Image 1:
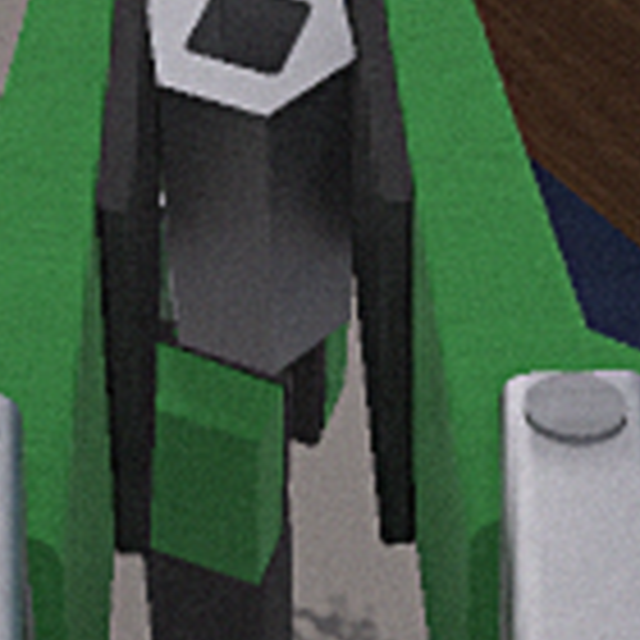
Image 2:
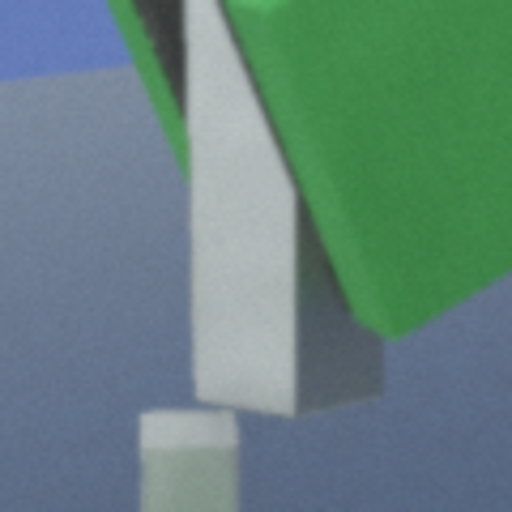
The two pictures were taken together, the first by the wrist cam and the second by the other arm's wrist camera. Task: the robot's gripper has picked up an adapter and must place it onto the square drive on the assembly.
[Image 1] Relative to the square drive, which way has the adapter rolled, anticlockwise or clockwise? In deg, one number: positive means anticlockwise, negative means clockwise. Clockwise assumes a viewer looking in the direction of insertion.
0
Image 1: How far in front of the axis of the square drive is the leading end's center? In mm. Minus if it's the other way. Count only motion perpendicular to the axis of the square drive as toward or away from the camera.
9.8
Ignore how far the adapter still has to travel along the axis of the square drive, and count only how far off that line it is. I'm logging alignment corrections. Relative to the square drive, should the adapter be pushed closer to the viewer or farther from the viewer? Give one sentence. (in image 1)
It should be pushed farther from the viewer.
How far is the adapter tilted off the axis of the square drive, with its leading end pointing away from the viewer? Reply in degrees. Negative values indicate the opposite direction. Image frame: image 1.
0
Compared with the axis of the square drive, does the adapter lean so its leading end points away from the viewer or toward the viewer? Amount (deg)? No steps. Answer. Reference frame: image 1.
0 degrees
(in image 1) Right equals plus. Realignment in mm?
-4.4 mm
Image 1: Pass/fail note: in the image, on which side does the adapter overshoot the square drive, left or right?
Right
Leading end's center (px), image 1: (258, 290)
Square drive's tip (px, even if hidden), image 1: (196, 188)
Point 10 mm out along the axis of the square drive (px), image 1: (191, 107)
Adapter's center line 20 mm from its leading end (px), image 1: (252, 123)
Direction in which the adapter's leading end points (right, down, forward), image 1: [0.01, 0.73, 0.68]
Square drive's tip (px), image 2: (188, 428)
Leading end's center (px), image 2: (286, 382)
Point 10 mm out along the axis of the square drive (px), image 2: (185, 285)
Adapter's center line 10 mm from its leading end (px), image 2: (286, 245)
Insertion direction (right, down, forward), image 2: [0.01, 0.92, 0.39]
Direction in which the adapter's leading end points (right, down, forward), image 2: [0.01, 0.92, 0.39]
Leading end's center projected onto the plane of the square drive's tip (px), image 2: (286, 384)
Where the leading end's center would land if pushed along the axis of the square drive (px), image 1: (258, 291)
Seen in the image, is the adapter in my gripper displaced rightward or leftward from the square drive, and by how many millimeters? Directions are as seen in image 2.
Rightward, 6.8 mm
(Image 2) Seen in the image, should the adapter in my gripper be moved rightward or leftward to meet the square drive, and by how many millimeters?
Leftward, 6.8 mm
